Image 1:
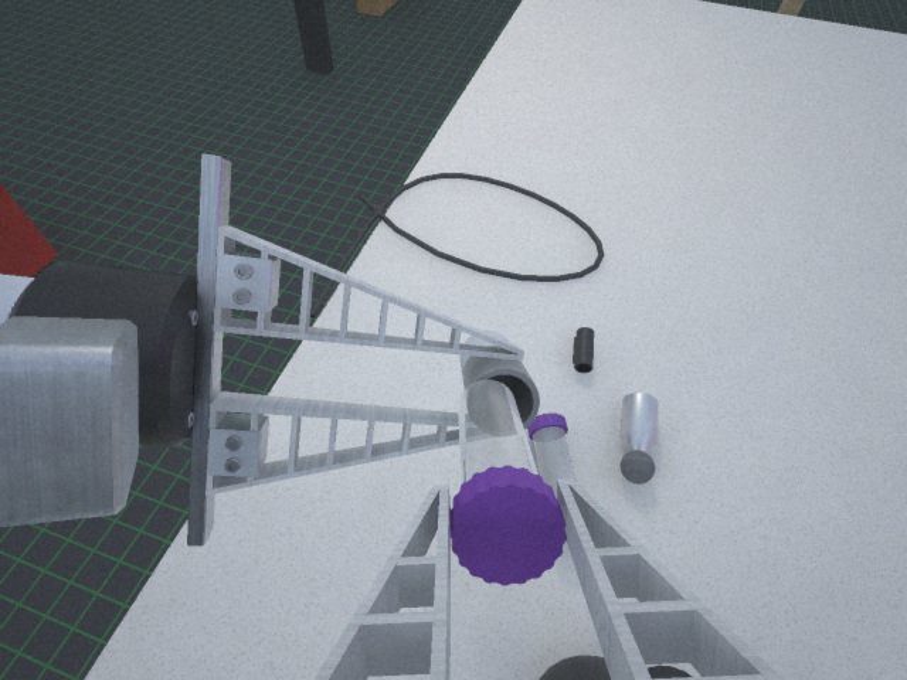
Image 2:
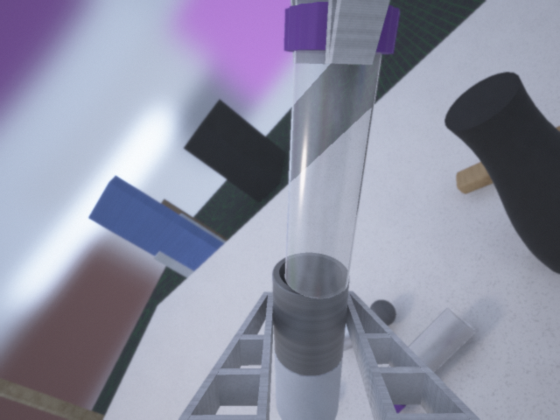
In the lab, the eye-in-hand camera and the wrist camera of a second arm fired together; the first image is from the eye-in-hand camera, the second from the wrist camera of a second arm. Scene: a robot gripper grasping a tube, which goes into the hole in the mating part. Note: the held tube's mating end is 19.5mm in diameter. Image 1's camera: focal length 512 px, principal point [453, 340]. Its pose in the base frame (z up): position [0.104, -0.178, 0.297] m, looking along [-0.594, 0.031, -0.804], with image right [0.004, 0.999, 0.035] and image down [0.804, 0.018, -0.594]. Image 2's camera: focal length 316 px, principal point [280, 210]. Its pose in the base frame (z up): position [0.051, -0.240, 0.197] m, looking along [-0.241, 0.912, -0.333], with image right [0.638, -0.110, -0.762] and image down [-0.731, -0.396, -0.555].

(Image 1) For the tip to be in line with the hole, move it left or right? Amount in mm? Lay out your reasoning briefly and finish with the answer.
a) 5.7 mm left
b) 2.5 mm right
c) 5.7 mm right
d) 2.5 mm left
Tip at [486, 405], hole at [503, 403]
Gap along the axis ≈ 1.1 mm
Pushed straight in, it lands at [486, 404]
Its miss has a component of 16.7 px left
Scale that way ≈ 2.91 px/mm
Offset = 16.7 / 2.91 = 5.7 mm
Answer: c

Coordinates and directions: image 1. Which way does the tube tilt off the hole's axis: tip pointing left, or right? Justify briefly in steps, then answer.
Tip at [486, 405]
50 mm back along its center line: [499, 483]
If it were straight, that would be at [505, 475]
The difference has a component of 7.6 px left
At about 4.05 px/mm, that's 7.6 / 4.05 = 1.9 mm
Its tail end leans asin(1.9 / 50) = 2° that way, so its tip points right
Answer: right

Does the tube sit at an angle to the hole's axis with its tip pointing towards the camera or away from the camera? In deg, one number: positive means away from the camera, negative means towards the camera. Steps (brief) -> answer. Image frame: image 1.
If it were straight, the tube would be seen about 21° from end-on
It's seen about 23° from end-on
Its tail end leans 23 - 21 = 2° away from the camera, so its tip points towards the camera
Answer: -2
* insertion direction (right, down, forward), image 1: [-0.03, -0.22, 0.97]
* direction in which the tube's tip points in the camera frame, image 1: [0.00, -0.26, 0.97]
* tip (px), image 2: [316, 279]
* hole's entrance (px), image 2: [310, 271]
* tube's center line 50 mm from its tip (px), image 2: [331, 112]
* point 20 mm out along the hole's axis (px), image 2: [312, 216]
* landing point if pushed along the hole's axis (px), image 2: [315, 282]

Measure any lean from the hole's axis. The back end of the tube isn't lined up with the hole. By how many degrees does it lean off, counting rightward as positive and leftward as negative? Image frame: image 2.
+3°
